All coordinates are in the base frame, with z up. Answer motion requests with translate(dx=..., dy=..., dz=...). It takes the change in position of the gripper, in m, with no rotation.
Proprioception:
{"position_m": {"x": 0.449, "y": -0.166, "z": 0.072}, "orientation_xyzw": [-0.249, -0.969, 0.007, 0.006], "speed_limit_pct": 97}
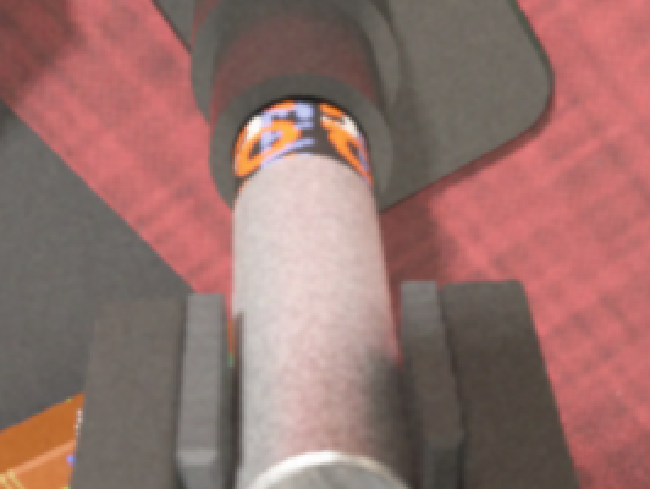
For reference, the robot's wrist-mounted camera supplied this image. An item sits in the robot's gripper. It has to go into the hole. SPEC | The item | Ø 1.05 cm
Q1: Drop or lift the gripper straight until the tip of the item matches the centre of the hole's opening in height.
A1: translate(dx=0.000, dy=0.000, dz=0.000)

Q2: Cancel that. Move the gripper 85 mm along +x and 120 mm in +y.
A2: translate(dx=0.085, dy=0.120, dz=0.000)

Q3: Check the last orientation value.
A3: [-0.249, -0.969, 0.007, 0.006]
